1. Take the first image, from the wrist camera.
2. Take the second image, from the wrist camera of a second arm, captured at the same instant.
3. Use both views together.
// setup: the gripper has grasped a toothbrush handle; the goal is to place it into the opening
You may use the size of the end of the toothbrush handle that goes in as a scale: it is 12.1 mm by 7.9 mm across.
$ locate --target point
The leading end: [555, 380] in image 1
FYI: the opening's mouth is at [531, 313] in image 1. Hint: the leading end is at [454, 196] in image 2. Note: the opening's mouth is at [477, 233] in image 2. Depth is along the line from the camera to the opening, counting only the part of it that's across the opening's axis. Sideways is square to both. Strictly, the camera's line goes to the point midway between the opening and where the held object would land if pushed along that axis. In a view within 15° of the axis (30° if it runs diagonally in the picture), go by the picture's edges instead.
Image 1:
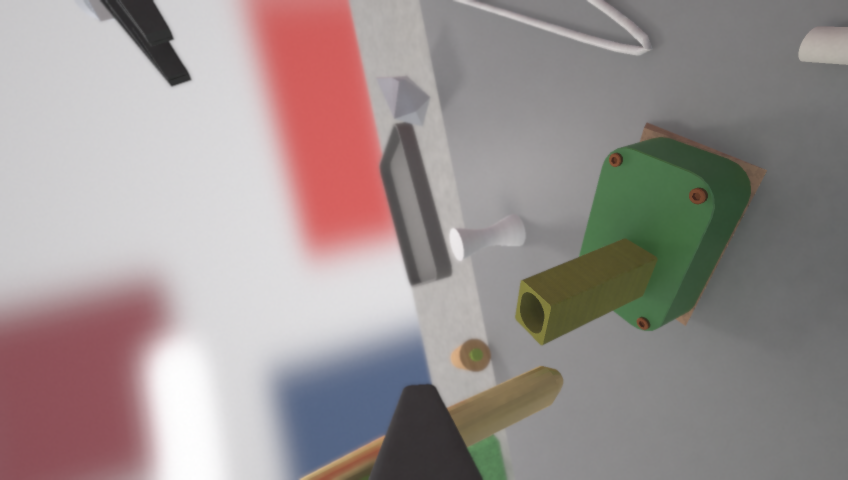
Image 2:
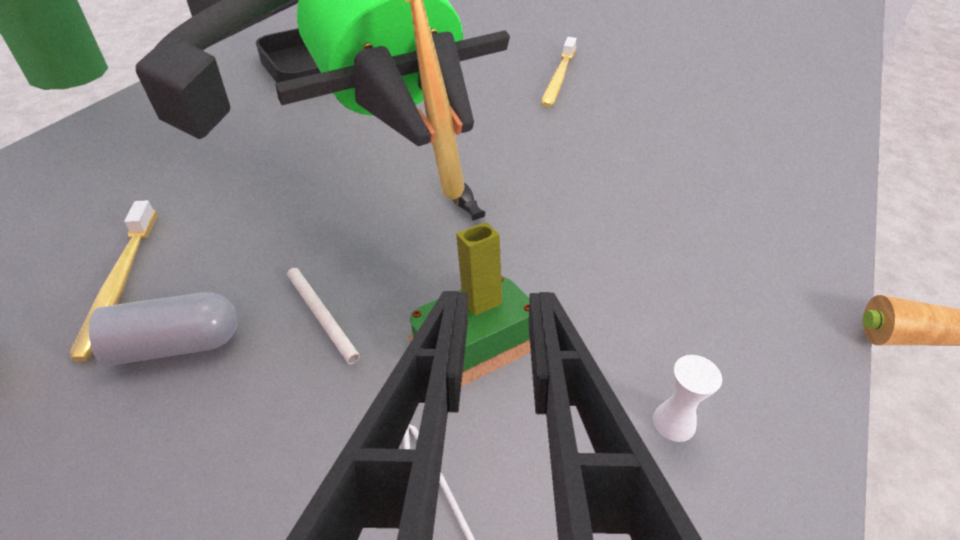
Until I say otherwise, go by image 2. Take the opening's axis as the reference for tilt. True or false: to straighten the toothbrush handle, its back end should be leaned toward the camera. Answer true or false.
false
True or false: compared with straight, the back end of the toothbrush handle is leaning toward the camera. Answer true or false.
true
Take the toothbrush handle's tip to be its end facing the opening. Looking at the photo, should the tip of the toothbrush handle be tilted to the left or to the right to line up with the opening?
To the left.
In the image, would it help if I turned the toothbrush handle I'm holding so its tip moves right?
No
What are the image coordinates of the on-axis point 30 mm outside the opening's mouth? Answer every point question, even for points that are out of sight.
[474, 182]
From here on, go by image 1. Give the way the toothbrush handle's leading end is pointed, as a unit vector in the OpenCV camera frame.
[0.88, -0.22, 0.42]
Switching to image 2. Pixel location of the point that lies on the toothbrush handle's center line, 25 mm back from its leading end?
[446, 154]
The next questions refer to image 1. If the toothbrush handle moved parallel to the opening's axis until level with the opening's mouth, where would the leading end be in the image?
[585, 364]
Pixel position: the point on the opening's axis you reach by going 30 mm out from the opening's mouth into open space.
[450, 349]
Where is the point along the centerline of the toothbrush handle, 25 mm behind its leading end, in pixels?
[479, 417]
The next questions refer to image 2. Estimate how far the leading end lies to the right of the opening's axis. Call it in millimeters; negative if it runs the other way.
-10.2
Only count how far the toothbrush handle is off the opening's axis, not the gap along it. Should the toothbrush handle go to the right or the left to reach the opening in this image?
The right
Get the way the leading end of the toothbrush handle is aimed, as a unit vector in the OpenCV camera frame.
[0.13, 0.74, 0.66]
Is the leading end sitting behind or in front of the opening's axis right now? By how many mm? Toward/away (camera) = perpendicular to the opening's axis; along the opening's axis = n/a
20.3 mm behind
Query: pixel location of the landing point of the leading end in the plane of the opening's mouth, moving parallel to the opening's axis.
[456, 213]
